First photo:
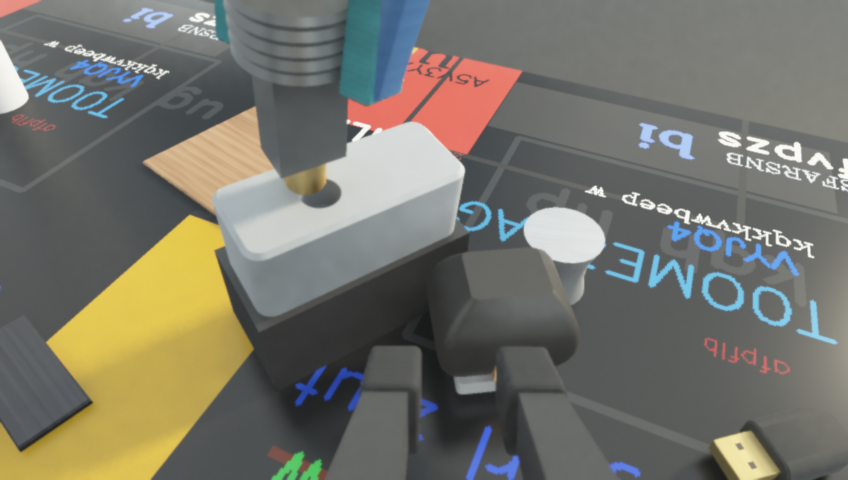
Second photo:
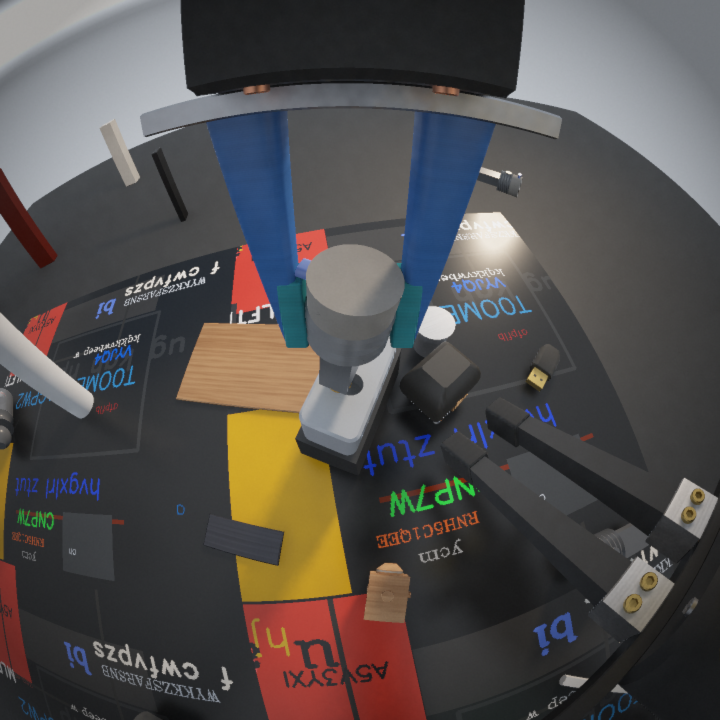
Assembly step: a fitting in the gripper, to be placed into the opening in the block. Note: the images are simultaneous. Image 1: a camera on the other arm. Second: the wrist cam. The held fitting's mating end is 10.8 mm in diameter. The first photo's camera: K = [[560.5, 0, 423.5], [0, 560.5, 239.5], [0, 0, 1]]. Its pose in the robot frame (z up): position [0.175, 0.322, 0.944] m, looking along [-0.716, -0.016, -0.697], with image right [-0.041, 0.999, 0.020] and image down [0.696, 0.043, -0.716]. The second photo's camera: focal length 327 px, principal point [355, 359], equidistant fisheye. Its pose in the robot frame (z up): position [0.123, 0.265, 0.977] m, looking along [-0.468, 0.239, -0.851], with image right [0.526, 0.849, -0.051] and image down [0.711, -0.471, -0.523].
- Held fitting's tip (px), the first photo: [305, 180]
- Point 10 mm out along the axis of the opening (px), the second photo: [351, 373]
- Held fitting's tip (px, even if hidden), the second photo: [339, 382]

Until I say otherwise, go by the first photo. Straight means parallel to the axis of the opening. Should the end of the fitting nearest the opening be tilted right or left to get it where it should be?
right
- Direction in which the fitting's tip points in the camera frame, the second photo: [-0.11, 0.49, 0.87]
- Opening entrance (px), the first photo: [320, 193]

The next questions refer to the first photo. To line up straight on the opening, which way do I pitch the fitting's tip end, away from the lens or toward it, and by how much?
Toward the lens, 2°
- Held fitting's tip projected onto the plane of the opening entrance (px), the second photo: [339, 383]
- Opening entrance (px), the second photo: [350, 383]
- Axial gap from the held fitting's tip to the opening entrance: 1.2 mm
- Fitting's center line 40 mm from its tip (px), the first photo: [298, 45]
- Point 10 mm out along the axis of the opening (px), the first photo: [317, 164]
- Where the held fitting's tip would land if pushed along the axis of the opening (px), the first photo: [305, 183]

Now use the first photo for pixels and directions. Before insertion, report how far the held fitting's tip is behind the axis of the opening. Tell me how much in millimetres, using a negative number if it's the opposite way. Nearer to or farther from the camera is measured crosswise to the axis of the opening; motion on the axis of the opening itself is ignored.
3.8

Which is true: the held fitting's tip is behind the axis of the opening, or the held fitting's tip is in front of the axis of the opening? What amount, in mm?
Behind, 3.8 mm
